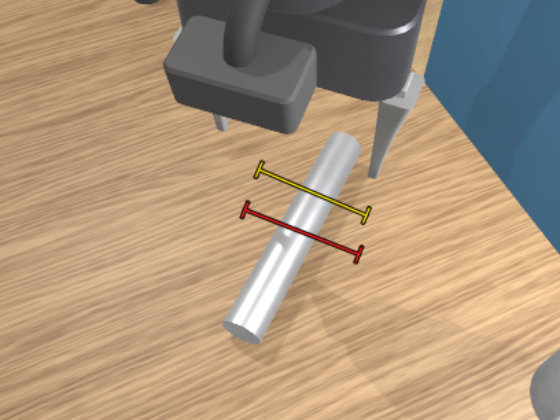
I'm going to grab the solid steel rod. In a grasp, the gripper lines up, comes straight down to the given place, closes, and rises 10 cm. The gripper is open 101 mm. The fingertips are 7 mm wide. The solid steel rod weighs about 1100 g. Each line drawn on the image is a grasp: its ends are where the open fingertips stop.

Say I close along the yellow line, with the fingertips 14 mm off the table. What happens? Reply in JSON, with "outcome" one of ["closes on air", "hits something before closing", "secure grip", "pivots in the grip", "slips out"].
{"outcome": "pivots in the grip"}
